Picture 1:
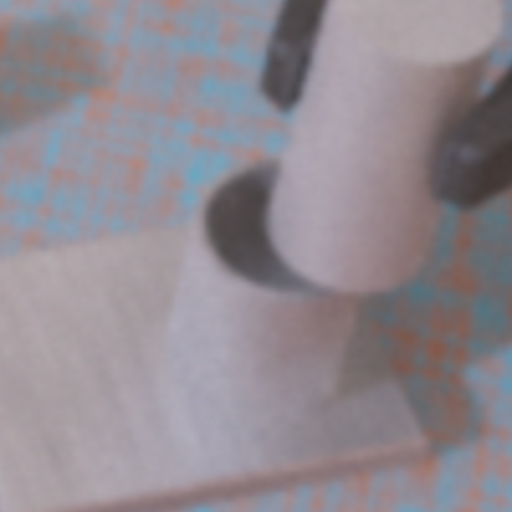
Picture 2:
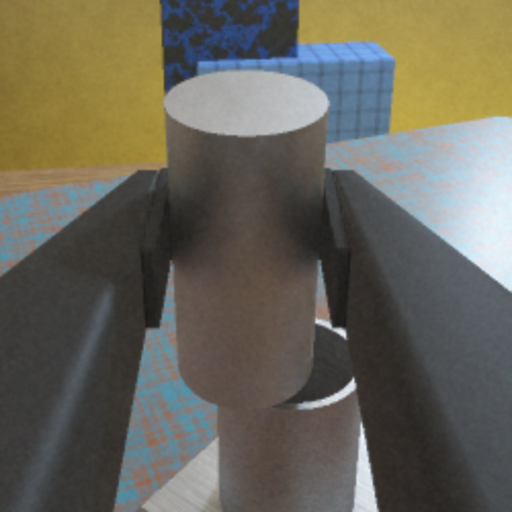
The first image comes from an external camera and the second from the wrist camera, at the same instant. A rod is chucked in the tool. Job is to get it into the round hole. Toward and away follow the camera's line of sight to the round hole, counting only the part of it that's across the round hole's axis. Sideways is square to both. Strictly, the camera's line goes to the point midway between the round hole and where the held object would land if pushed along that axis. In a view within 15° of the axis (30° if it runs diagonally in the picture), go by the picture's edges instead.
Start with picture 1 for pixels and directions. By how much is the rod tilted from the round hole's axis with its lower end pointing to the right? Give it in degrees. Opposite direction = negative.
-1

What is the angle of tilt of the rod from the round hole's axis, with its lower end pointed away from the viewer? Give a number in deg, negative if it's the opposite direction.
-4
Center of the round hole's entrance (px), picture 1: (284, 228)
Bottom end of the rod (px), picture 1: (346, 232)
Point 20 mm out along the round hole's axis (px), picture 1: (301, 161)
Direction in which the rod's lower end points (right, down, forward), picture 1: [-0.03, 0.72, 0.69]
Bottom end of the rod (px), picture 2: (245, 359)
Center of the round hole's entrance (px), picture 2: (290, 357)
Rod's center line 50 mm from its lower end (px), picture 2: (246, 152)
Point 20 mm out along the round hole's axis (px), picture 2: (293, 281)
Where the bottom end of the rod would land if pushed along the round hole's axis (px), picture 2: (245, 370)
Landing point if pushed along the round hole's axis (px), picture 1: (344, 242)
